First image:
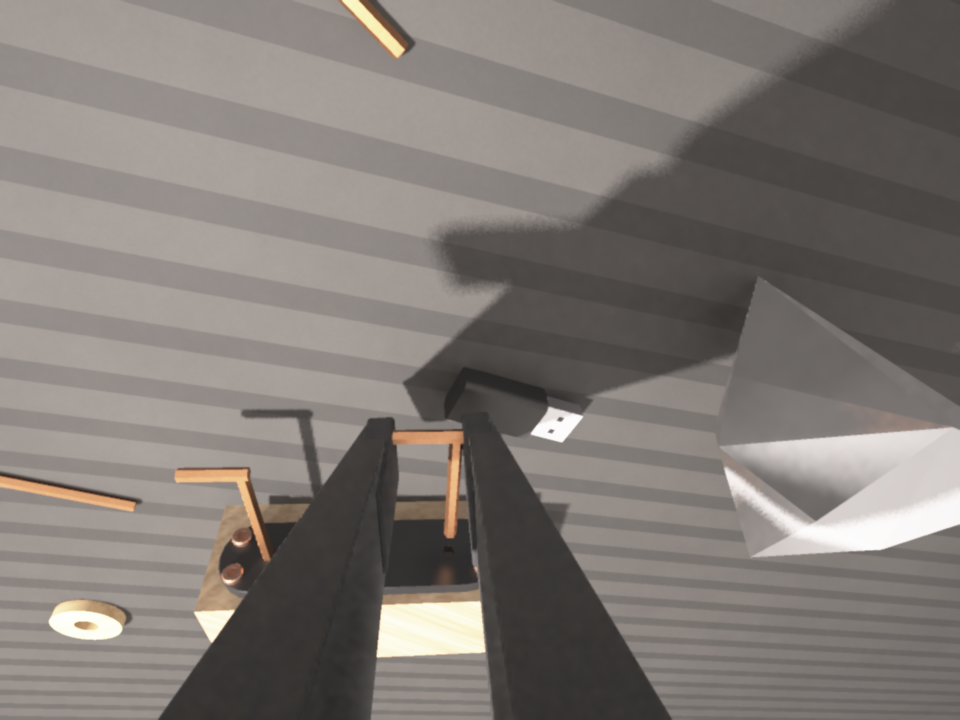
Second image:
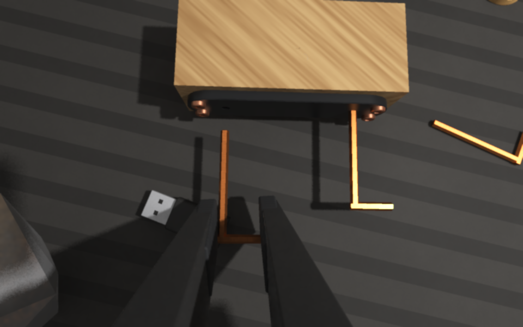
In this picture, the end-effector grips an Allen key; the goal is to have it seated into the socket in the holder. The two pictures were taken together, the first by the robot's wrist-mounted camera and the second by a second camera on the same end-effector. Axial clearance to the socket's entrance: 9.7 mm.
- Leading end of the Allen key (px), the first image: [450, 533]
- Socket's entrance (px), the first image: [448, 550]
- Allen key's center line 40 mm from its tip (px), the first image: [455, 447]
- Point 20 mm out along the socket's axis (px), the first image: [451, 514]
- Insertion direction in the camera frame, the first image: [-0.07, 0.75, 0.66]
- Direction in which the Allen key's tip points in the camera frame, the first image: [-0.06, 0.75, 0.66]
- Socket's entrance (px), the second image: [225, 108]
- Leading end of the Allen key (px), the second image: [224, 130]
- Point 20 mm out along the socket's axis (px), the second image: [224, 154]
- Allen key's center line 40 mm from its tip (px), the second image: [222, 228]
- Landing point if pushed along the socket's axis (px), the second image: [225, 108]
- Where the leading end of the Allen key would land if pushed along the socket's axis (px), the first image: [448, 550]
